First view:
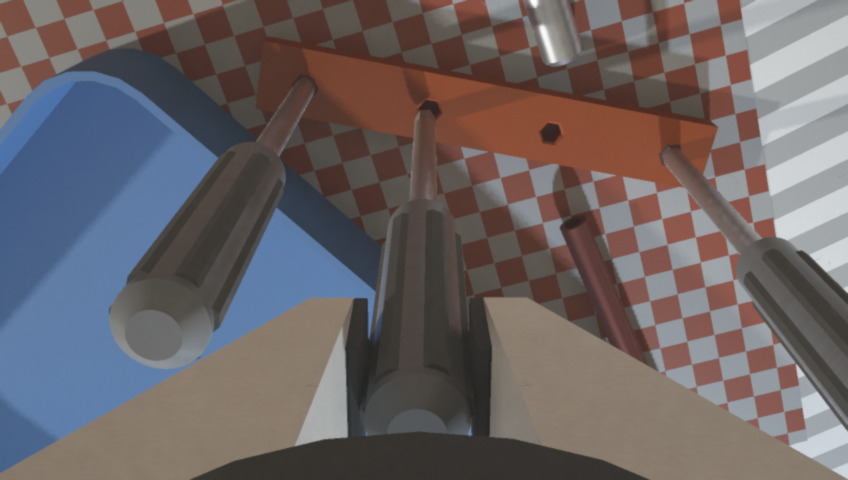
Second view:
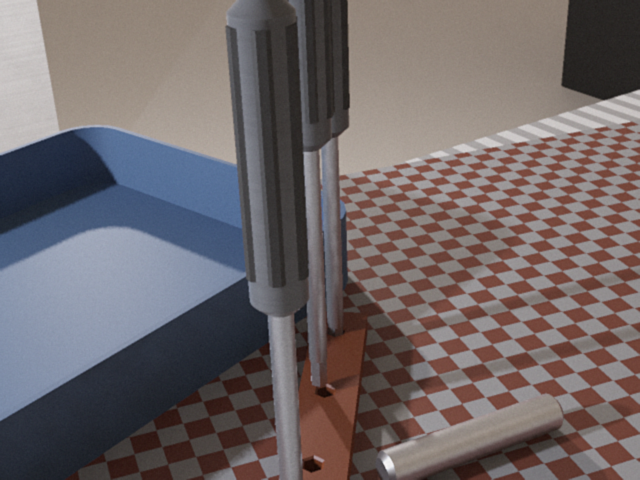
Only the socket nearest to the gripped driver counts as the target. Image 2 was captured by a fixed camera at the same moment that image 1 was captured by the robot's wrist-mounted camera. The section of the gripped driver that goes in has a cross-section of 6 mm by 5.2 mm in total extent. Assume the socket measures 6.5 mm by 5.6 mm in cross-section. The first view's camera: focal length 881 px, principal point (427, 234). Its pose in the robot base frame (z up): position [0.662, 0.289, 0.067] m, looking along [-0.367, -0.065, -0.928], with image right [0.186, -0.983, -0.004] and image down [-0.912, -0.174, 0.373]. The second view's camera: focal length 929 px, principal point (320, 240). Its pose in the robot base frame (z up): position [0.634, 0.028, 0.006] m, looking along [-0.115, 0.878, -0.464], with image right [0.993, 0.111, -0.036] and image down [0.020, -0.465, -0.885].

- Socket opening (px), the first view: (429, 110)
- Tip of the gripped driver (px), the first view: (425, 118)
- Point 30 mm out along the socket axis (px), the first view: (429, 138)
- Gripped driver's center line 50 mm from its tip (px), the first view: (423, 172)
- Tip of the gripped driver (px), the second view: (319, 382)
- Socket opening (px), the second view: (325, 390)
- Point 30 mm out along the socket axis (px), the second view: (322, 315)
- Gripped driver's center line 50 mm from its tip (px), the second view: (313, 251)
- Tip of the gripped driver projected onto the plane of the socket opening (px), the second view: (319, 388)
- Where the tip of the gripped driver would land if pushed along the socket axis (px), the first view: (425, 116)

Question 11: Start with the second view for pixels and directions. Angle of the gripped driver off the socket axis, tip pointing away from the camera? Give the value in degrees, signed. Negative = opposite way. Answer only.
0

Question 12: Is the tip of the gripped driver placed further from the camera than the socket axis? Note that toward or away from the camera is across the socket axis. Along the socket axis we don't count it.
Yes

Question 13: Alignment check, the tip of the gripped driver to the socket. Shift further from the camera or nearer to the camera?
Nearer

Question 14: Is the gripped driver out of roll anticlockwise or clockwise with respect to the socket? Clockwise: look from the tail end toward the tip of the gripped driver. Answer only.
Anticlockwise

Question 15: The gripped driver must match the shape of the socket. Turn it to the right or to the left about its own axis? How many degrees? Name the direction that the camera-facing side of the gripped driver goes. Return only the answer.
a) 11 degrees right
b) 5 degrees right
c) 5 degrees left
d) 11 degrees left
d

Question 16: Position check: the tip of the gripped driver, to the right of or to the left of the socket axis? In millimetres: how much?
Left, 2 mm

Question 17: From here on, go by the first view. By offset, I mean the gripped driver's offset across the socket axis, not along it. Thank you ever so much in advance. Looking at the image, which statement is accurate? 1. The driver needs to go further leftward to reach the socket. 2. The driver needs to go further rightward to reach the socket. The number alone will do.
2

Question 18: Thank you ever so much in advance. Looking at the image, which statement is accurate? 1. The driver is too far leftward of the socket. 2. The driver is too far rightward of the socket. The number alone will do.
1
